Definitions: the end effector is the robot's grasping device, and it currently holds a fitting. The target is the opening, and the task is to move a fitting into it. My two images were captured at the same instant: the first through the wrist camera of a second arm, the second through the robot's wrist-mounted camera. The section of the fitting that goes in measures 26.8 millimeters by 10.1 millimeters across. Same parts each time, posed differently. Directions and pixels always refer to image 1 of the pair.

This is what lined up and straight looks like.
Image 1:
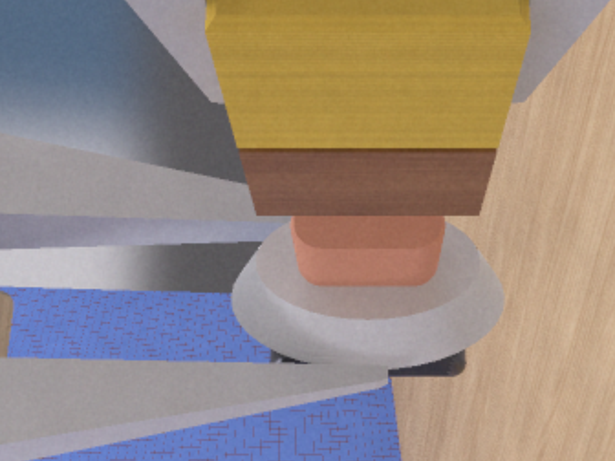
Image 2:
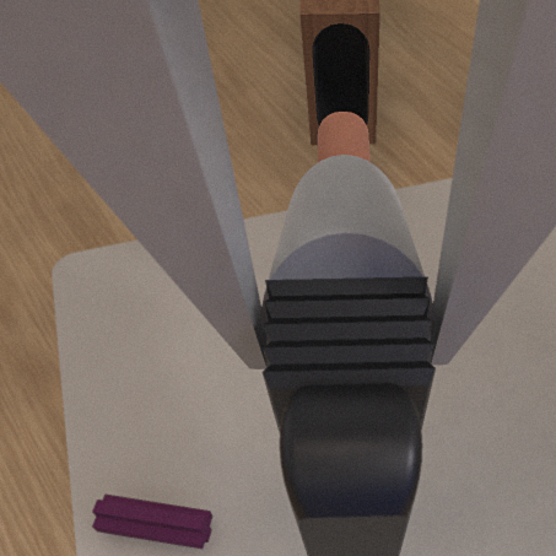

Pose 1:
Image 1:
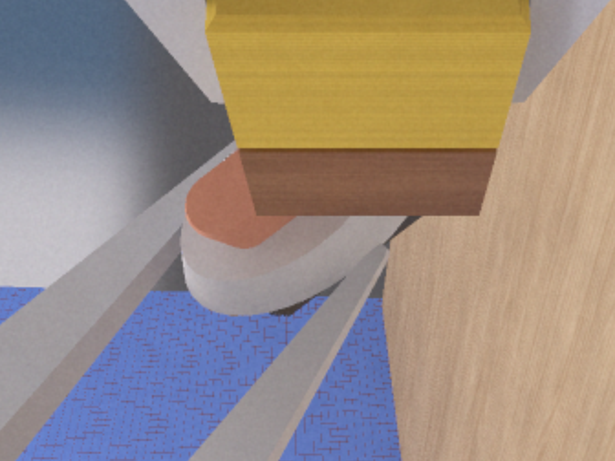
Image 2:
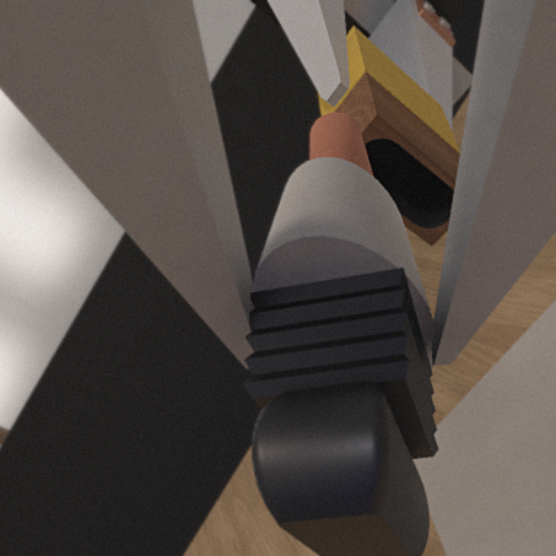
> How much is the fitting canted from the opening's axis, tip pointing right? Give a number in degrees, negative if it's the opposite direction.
-9
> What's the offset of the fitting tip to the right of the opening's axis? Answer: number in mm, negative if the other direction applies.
-17.1
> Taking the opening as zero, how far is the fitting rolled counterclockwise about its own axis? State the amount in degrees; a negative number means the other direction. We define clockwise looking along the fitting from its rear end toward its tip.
-36
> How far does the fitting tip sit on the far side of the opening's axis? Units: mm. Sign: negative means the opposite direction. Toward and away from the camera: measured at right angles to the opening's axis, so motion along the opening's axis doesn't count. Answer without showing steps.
4.2
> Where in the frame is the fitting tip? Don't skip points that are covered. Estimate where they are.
[255, 173]
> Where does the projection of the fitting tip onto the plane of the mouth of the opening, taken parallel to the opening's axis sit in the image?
[250, 155]

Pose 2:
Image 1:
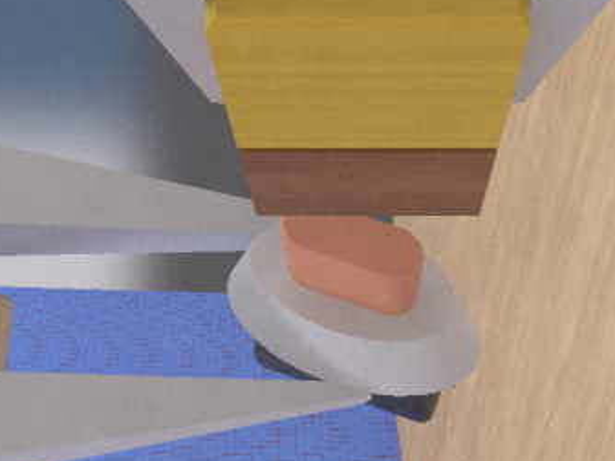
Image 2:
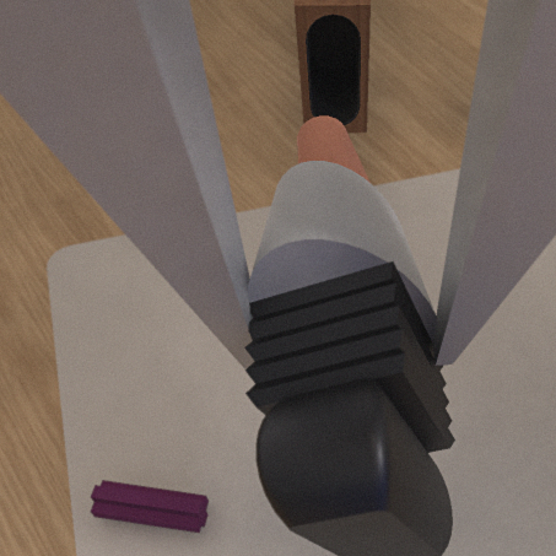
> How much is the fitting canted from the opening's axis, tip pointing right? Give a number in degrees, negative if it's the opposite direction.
1
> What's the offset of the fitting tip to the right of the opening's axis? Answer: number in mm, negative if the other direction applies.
-2.9
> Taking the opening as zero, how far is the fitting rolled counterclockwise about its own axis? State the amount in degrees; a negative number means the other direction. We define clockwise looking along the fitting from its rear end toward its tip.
20
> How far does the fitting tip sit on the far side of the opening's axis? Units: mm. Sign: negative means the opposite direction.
0.2
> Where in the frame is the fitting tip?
[351, 237]
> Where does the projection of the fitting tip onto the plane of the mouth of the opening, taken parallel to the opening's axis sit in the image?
[348, 165]
